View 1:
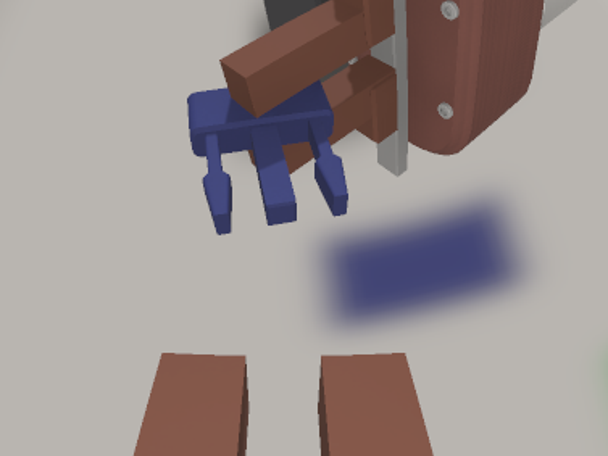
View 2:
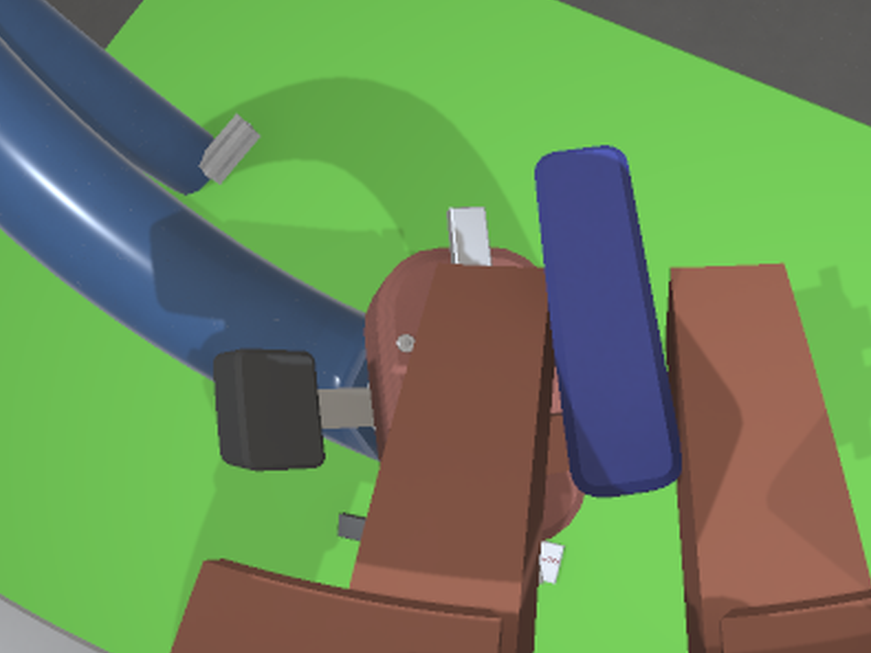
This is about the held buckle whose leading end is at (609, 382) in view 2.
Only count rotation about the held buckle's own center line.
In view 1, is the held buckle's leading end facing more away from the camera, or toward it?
toward
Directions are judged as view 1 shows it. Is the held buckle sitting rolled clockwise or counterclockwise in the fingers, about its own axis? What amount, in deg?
clockwise, 8.4°
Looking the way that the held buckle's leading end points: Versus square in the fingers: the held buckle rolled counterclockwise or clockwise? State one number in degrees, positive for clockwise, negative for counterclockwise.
-8.4
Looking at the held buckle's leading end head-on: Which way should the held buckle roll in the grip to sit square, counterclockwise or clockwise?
counterclockwise
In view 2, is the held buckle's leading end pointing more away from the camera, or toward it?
away
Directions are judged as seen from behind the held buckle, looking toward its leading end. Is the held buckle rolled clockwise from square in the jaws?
no
